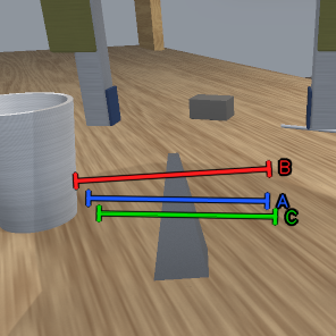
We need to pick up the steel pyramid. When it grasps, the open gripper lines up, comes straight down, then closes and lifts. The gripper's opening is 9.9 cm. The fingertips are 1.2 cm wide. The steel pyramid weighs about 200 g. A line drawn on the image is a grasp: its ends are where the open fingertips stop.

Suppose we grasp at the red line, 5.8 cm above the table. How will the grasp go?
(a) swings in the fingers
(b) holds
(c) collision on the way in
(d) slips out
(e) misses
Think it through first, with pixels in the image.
Open fingertips: (75, 180) and (269, 168)
Way in: clear.
The fingers overlap it by 0.9 cm from their tips.
Width at the pads: 0.8 cm
Once gripped, the pads press on it about 10° from head-on.
Weight: about 200 g
Center of mass: (179, 233), 0.2 cm horizontally from the middle of where it's gripped
The pads can hold that.
Answer: b
